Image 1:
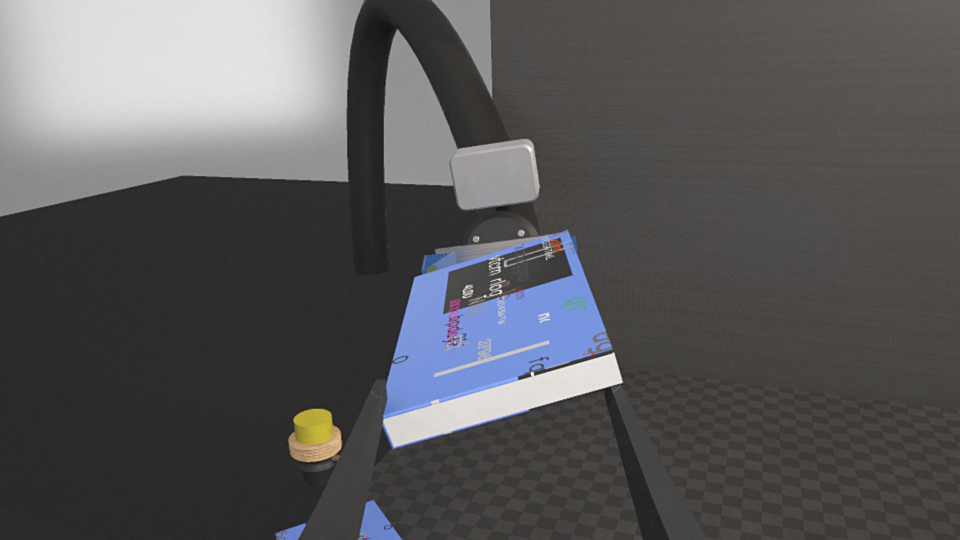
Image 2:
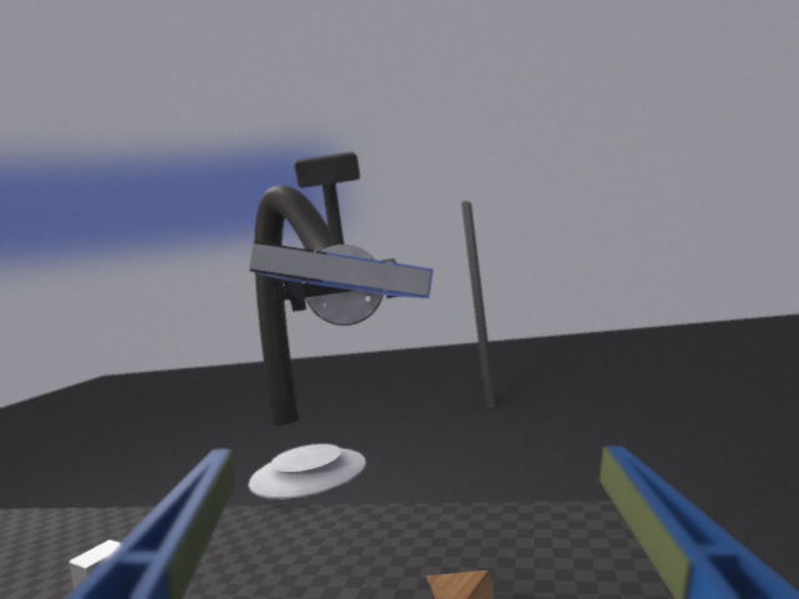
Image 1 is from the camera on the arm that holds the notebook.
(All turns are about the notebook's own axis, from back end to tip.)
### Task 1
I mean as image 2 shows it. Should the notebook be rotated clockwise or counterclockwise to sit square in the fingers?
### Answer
counterclockwise

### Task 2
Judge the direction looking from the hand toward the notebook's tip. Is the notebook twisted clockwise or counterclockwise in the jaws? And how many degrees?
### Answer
16° counterclockwise

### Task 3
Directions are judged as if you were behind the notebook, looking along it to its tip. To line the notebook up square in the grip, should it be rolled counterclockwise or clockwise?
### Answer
clockwise
